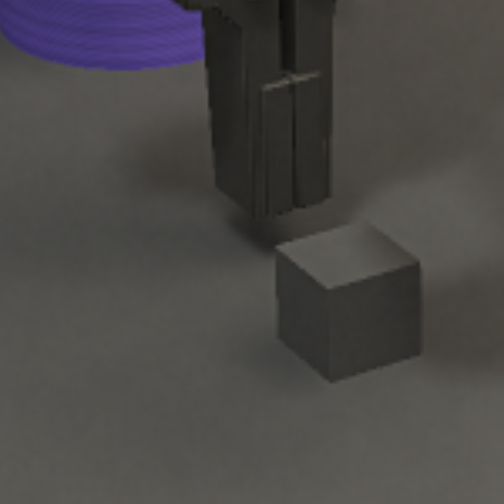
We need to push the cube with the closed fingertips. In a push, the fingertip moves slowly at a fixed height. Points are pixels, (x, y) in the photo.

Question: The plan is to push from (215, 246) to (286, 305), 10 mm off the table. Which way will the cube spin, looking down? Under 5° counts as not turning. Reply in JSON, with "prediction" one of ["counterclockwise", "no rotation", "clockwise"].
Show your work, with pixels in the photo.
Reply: In the photo, it goes mostly right.
The center of mass is at (348, 300). Projected to the push's height, it's at (348, 308).
The push's line passes below the center of mass.
Pushing right, below the center of mass, turns it counterclockwise.
Answer: {"prediction": "counterclockwise"}
